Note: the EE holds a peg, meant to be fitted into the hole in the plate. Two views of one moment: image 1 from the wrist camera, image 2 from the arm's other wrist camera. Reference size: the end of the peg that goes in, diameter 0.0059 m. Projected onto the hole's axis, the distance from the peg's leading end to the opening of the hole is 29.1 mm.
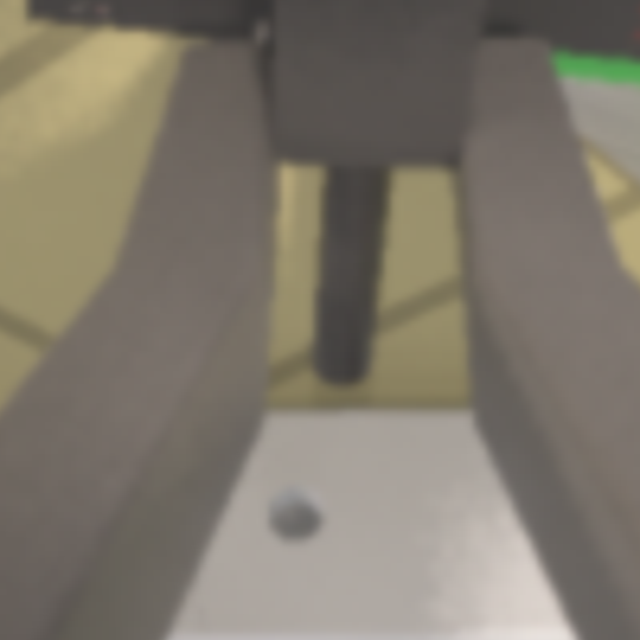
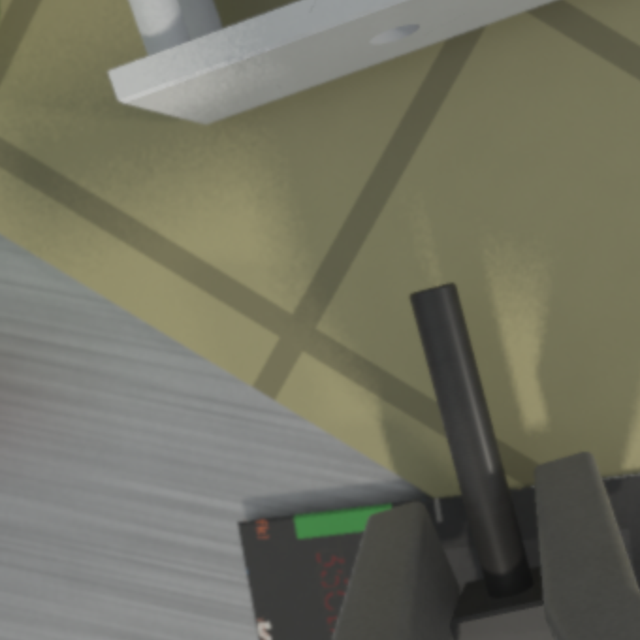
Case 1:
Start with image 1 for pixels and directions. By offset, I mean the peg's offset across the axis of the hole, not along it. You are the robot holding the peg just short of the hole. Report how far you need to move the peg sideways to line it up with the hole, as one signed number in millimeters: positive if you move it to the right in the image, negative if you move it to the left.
-5.3 mm

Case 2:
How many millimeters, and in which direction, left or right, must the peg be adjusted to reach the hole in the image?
5.3 mm, left

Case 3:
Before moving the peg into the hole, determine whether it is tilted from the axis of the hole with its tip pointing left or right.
Left

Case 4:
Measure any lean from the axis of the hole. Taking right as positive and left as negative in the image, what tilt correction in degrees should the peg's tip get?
4°
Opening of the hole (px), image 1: x=295, y=514
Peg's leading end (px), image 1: x=341, y=361
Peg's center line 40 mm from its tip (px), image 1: x=365, y=85
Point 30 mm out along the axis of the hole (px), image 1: x=285, y=363
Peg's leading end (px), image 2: x=431, y=287
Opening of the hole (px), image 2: x=395, y=34
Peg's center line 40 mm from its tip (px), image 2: x=513, y=599
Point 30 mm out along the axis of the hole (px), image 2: x=475, y=281
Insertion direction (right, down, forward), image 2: [-0.31, -0.95, -0.11]
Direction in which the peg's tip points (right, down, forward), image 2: [-0.25, -0.96, -0.11]
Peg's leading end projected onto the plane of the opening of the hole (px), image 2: x=353, y=50
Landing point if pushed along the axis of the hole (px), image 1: x=345, y=507
